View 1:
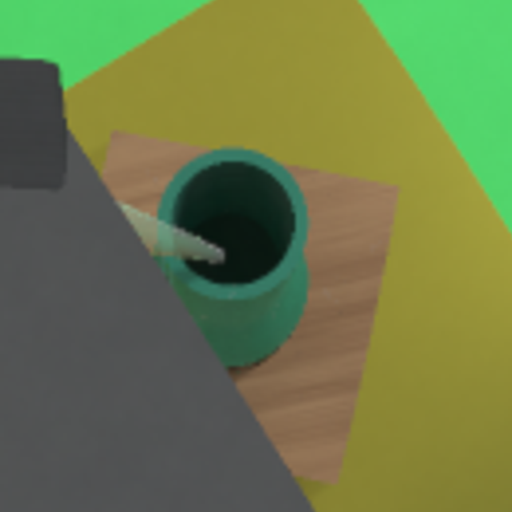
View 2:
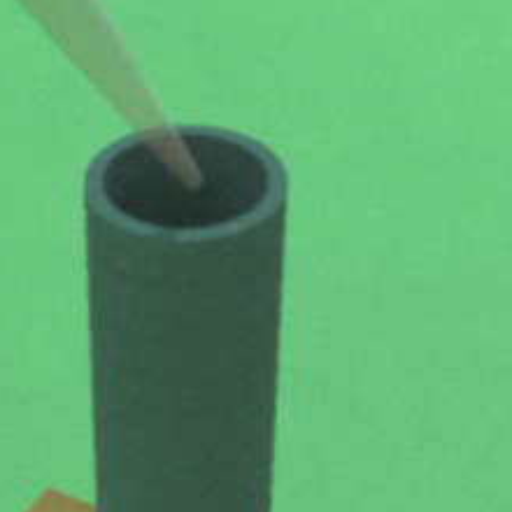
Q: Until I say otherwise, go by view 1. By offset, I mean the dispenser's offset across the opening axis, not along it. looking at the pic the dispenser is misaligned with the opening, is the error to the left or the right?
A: to the left
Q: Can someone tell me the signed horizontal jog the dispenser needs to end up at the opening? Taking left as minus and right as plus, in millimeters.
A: +1.8 mm
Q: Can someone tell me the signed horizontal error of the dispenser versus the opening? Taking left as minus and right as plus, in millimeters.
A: -1.8 mm
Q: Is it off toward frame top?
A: No
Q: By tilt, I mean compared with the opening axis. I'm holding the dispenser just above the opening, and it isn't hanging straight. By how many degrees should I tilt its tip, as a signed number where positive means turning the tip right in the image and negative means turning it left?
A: -29°
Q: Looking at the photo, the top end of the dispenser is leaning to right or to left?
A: left
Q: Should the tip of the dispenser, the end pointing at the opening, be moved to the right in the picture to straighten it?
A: No
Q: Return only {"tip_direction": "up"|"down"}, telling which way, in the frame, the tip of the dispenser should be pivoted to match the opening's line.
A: {"tip_direction": "up"}
